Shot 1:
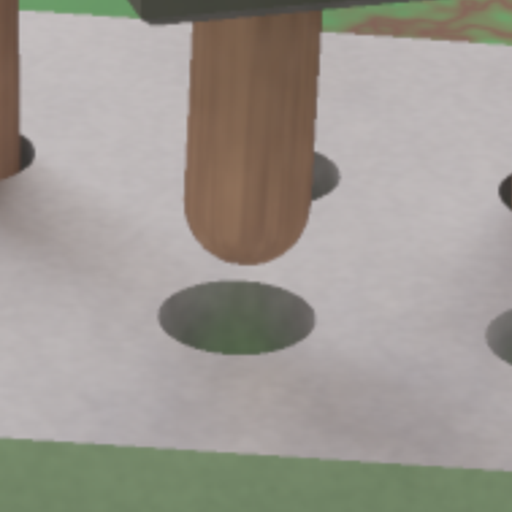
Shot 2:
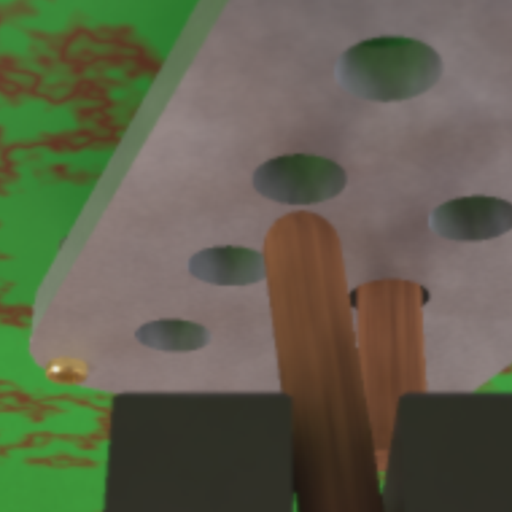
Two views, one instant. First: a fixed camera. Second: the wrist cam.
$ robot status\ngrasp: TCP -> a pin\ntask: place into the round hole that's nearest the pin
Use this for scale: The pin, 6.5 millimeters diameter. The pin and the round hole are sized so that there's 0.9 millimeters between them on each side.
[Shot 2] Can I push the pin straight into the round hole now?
Not yet. Tilt the pin's back end 8° left and 4° towards the camera, pivoting on its tip. Then push it straight in.
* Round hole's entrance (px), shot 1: (237, 317)
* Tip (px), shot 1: (243, 261)
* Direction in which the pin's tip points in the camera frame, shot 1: [-0.10, 0.93, 0.36]
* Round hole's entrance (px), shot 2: (299, 180)
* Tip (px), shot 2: (297, 215)
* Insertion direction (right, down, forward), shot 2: [0.00, -0.84, 0.54]
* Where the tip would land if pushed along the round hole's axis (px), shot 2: (297, 181)
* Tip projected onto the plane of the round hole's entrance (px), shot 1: (242, 318)
